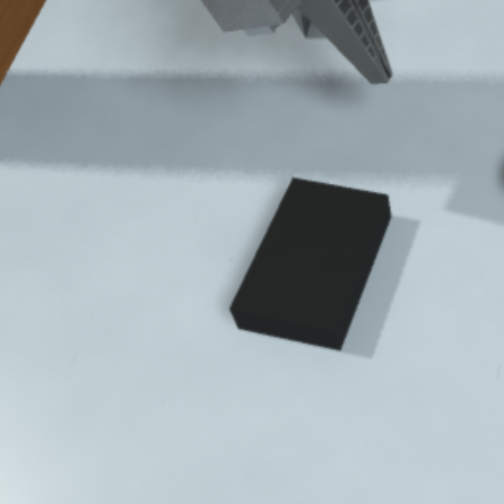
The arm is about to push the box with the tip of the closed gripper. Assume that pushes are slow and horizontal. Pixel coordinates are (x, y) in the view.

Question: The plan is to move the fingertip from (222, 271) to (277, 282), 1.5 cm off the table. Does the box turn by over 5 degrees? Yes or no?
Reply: Yes

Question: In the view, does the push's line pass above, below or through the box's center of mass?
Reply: Below it

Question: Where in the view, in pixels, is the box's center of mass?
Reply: (315, 259)

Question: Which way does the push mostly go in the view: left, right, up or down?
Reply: right
